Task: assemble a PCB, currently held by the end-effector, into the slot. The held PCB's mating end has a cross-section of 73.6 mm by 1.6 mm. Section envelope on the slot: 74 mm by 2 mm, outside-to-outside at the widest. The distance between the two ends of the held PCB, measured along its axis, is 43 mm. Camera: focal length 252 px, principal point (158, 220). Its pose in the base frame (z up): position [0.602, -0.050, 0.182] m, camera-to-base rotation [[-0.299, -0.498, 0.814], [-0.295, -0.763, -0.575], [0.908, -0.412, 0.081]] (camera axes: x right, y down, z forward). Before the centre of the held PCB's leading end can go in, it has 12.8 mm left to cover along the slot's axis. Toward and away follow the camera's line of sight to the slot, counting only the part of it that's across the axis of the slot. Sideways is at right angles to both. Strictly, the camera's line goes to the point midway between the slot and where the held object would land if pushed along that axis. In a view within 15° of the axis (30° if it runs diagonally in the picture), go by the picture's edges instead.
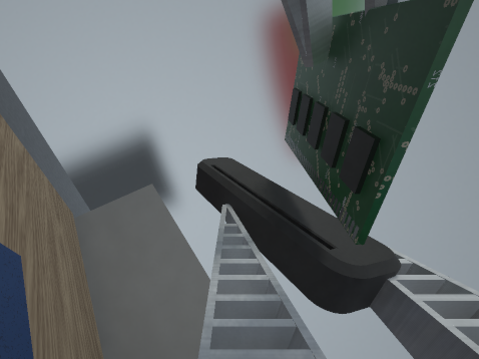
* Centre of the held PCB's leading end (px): (310, 174)
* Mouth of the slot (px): (254, 194)
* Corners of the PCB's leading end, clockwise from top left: (285, 141), (289, 141), (360, 241), (352, 240)
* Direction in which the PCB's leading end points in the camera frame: [0.11, 0.82, 0.56]
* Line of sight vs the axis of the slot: 66.6°
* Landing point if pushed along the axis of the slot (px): (299, 208)
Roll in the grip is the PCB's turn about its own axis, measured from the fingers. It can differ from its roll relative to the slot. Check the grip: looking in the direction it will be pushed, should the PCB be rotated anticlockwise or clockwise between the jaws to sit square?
It should be rotated anticlockwise between the jaws.
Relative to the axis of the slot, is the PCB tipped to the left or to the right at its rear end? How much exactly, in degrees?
Left, 4.7°
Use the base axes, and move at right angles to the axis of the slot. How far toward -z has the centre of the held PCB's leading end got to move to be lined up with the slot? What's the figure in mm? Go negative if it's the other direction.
7.8
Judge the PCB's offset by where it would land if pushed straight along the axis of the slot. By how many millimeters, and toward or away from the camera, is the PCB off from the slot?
4.7 mm toward the camera.
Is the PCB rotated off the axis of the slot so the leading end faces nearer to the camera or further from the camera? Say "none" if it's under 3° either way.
Further
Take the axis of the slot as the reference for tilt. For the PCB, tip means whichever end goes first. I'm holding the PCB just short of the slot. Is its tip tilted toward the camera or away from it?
Away from the camera.
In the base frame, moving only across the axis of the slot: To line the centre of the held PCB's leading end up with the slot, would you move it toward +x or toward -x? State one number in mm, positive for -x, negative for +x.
-14.9
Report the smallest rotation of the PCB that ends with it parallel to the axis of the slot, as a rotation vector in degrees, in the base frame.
[7, 0, -1]
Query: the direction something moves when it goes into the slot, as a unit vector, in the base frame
[0.00, -0.95, -0.32]
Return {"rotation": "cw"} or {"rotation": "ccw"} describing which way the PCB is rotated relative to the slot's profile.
{"rotation": "cw"}
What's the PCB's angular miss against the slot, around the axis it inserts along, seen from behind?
27.7 degrees clockwise
